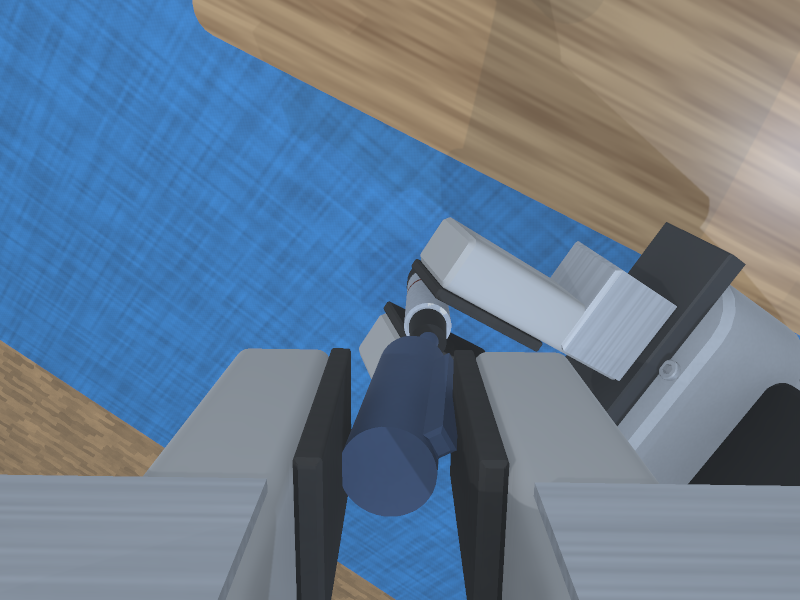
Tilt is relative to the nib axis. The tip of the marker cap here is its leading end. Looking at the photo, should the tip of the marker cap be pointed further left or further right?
It should be pointed further left.

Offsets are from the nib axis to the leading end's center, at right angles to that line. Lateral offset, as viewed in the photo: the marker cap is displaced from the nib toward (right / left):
Left
